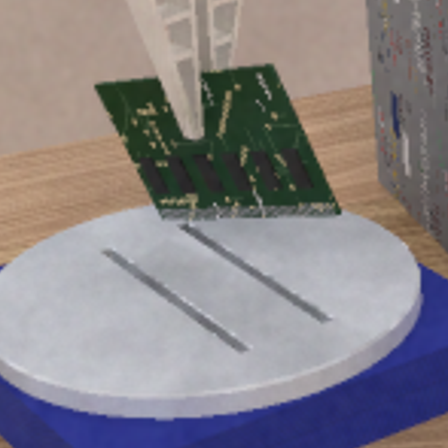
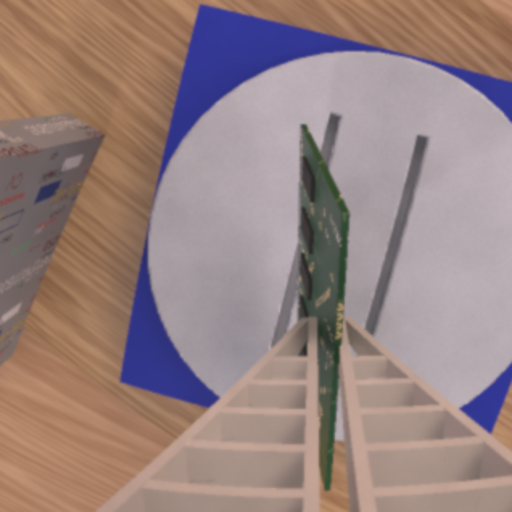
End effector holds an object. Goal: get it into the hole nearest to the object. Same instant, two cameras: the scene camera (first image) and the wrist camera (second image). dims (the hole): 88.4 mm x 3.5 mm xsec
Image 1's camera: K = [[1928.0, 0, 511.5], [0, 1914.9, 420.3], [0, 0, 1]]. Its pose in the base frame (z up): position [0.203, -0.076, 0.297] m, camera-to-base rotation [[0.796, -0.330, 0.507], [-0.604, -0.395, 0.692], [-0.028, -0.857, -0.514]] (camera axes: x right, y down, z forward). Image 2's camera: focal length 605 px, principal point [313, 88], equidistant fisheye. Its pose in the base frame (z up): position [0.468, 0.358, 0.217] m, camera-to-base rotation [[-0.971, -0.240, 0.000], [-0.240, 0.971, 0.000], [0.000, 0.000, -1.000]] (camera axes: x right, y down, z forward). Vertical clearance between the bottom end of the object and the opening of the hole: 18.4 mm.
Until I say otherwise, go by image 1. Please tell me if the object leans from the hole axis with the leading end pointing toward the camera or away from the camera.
toward

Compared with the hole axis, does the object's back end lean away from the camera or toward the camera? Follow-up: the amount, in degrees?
away, 6°

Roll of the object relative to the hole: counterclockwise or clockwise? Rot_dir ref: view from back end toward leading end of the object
counterclockwise

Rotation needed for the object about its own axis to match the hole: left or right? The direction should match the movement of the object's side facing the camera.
left

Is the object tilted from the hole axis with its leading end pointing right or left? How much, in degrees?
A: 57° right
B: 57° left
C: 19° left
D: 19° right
D

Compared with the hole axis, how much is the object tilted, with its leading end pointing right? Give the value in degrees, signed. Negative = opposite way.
+19
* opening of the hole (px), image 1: [252, 269]
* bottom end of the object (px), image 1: [247, 216]
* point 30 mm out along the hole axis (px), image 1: [242, 182]
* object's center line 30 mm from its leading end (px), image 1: [205, 130]
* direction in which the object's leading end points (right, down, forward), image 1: [0.36, 0.82, 0.44]
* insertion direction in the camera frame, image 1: [0.03, 0.86, 0.51]
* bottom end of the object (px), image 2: [300, 264]
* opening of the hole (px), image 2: [301, 250]
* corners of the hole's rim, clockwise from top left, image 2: [329, 114], [340, 117], [275, 370], [265, 368]
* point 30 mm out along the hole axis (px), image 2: [299, 279]
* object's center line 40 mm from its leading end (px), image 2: [327, 356]
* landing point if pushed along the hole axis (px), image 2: [301, 248]
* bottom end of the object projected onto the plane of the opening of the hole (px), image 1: [253, 270]
